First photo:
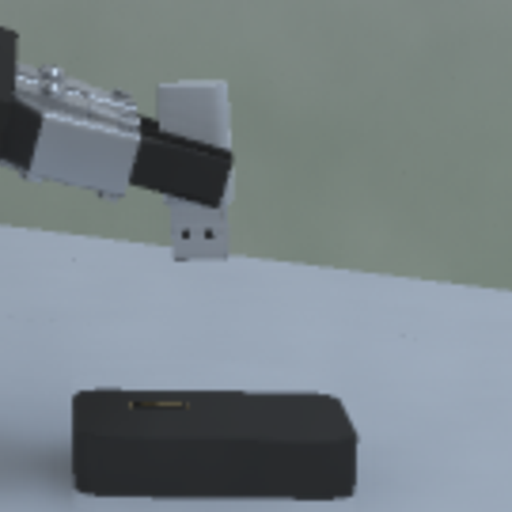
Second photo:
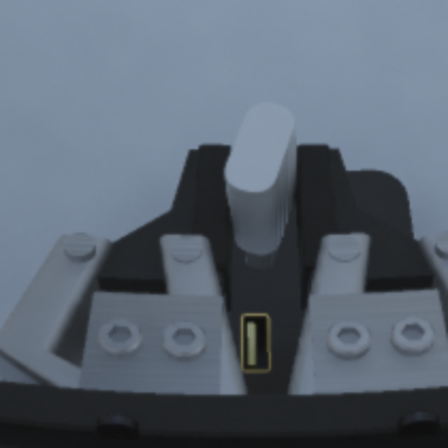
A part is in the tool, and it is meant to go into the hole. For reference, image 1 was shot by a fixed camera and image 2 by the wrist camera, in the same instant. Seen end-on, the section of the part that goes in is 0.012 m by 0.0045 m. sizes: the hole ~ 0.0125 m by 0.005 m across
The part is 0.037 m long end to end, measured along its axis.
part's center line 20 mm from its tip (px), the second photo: (264, 195)
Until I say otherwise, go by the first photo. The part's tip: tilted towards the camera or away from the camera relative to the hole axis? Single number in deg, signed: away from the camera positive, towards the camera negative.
0
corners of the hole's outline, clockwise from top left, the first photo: (130, 402), (185, 403), (187, 408), (131, 407)
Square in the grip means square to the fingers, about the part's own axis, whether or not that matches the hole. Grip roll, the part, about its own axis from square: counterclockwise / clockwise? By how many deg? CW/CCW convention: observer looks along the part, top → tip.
18° clockwise
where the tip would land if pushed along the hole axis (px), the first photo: (197, 409)
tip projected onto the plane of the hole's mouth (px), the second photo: (272, 305)
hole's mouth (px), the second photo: (255, 342)
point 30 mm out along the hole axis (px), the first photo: (161, 270)
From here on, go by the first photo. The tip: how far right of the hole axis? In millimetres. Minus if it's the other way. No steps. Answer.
8.7
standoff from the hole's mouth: 33.1 mm
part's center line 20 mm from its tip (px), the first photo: (196, 166)
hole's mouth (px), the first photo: (158, 405)
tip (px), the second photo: (268, 239)
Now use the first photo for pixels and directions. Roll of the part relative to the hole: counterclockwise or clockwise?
clockwise
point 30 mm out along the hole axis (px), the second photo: (249, 289)
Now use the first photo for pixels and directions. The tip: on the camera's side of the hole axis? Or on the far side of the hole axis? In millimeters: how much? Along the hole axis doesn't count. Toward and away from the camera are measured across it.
3.2 mm to the camera's side
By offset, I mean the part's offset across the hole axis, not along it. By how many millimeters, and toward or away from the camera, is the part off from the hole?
3.2 mm toward the camera.
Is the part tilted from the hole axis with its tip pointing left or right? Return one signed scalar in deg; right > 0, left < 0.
5
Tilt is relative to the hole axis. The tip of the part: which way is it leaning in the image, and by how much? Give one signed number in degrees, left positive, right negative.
-5°
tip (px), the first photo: (201, 259)
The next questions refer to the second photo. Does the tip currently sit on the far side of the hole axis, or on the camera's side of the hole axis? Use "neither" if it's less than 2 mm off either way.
far side
